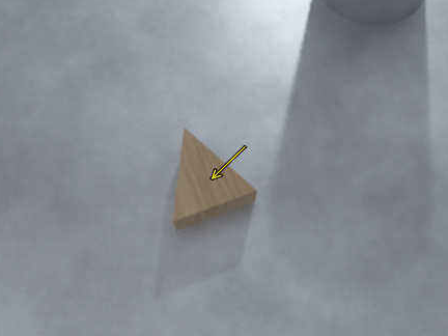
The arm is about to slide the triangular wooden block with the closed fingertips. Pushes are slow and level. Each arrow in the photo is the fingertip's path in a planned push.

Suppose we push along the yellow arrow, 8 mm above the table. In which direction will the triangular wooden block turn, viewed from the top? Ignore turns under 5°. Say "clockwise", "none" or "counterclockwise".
none
